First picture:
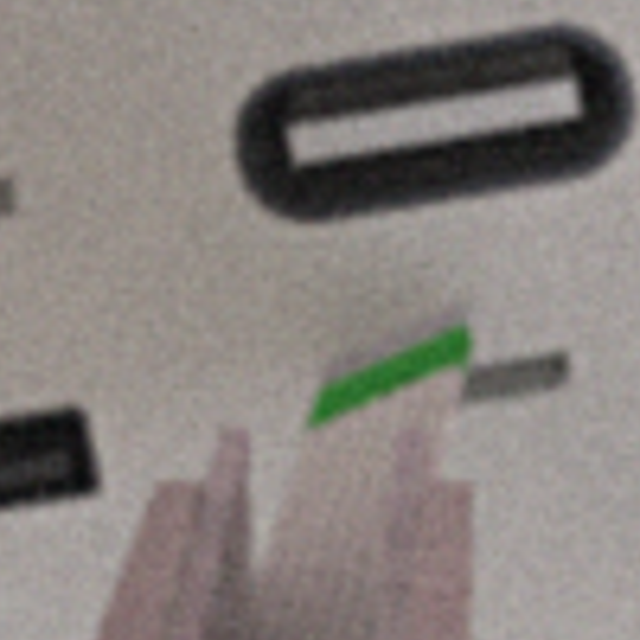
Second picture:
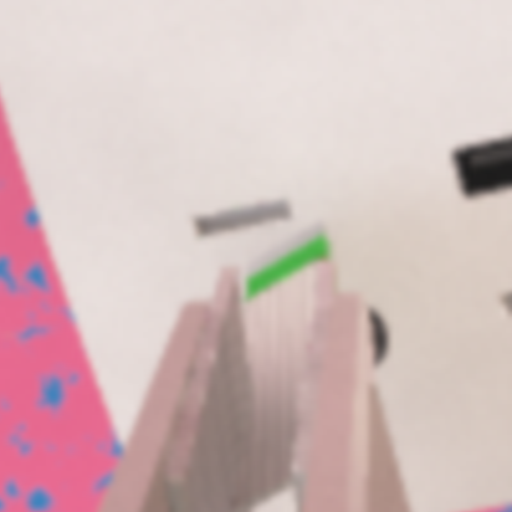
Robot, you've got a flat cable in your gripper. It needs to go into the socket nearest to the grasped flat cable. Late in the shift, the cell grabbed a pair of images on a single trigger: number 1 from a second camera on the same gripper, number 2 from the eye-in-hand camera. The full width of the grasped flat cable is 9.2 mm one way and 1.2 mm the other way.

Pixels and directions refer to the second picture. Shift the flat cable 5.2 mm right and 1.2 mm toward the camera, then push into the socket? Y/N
No. That move goes the wrong way. Swing the flat cable's rear end 4.4° left and 5.1° away from the camera, pivoting on its tip. Twist it 17.2° clockwise, as seen from its rear end. Shift the flat cable 5.2 mm left and 1.2 mm toward the camera. Then guide it straight in.

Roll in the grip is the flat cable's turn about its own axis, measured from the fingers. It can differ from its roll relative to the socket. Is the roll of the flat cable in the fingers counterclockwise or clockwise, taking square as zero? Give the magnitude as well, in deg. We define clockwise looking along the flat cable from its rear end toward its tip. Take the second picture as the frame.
Counterclockwise, 26.9°
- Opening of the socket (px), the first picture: (480, 385)
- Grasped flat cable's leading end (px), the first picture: (402, 339)
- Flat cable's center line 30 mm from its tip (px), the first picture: (340, 556)
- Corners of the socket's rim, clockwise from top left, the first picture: (389, 382), (565, 352), (571, 388), (395, 417)
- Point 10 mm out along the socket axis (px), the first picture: (485, 442)
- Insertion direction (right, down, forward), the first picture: [-0.06, -0.21, 0.98]
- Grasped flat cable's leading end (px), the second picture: (287, 246)
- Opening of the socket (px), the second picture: (243, 219)
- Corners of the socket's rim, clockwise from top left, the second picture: (193, 219), (287, 199), (293, 218), (199, 237)
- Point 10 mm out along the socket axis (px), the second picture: (229, 259)
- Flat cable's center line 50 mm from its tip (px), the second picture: (285, 477)
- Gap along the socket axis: 0.7 mm
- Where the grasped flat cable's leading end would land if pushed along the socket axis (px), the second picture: (288, 243)
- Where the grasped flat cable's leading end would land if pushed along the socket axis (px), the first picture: (402, 336)
